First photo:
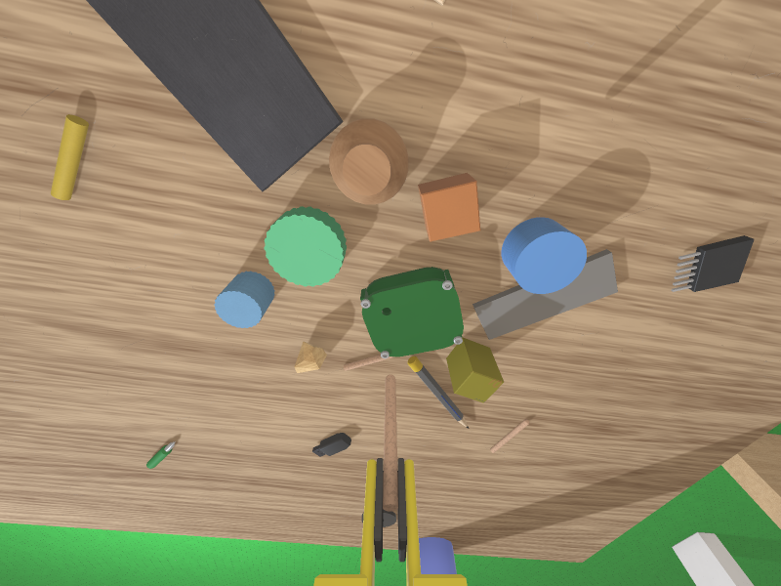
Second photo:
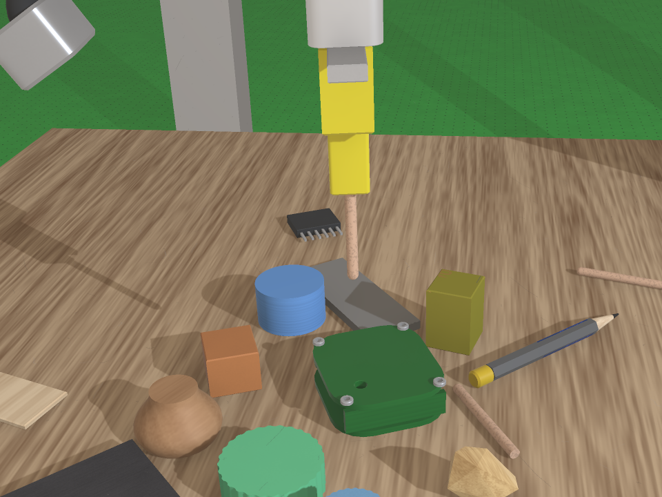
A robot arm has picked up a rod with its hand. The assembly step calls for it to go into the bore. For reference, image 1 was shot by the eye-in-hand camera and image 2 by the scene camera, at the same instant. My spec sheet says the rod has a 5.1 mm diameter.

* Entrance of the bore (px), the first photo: [386, 311]
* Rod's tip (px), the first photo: [390, 375]
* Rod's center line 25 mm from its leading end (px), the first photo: [390, 422]
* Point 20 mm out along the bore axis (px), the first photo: [386, 331]
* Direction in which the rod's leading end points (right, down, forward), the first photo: [0.00, -0.53, 0.85]
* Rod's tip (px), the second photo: [353, 278]
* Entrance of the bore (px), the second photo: [360, 384]
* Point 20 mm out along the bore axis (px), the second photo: [359, 349]
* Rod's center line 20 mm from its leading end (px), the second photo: [351, 239]
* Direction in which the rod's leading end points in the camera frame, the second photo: [0.04, 0.89, 0.46]
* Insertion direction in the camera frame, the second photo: [0.04, 0.89, 0.46]
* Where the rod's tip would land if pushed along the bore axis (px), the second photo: [356, 381]
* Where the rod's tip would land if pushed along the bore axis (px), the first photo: [390, 309]
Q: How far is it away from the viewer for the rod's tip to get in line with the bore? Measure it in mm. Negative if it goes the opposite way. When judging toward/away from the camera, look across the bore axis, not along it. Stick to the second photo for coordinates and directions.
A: -2.5
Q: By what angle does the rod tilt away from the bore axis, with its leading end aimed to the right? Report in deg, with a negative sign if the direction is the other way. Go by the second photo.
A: 0
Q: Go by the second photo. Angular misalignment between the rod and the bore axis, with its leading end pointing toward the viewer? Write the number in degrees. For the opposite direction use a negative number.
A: 0
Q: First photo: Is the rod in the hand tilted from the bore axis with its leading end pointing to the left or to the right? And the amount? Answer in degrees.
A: 0°
